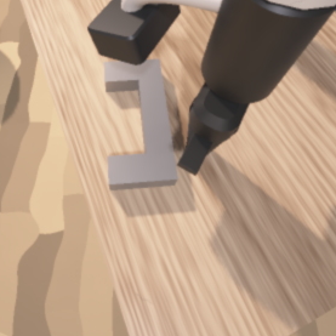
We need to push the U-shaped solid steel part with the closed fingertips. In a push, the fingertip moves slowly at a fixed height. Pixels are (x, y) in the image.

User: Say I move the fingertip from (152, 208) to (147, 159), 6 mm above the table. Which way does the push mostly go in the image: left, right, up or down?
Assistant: up

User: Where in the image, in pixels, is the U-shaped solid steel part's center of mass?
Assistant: (143, 118)

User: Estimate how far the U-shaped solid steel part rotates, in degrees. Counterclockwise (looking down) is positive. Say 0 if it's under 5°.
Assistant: 0
